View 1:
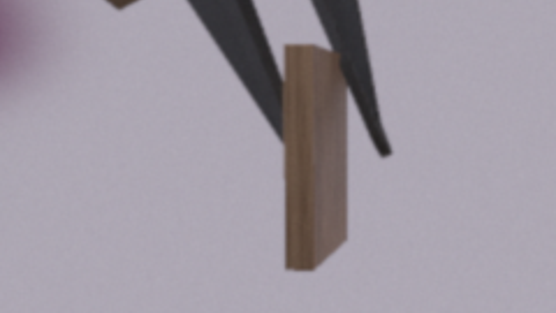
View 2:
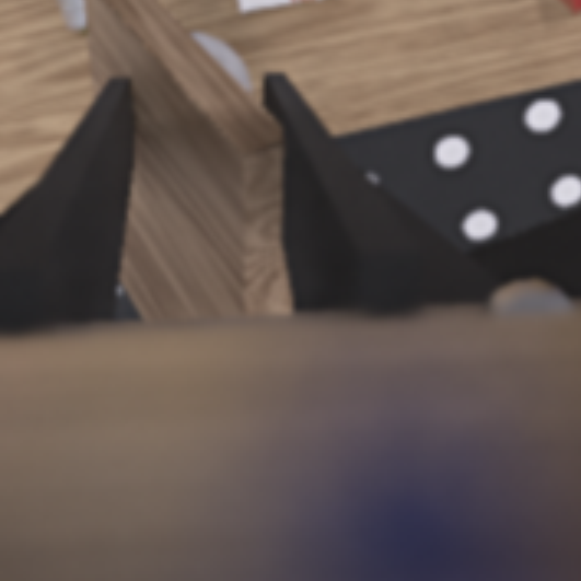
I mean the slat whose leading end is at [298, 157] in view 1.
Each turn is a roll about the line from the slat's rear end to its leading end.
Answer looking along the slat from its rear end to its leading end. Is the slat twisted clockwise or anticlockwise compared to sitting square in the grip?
Anticlockwise
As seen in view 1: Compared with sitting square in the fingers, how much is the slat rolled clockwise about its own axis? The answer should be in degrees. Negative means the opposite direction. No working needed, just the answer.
25
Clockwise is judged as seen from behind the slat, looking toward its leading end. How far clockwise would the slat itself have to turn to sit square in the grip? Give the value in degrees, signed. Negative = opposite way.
25
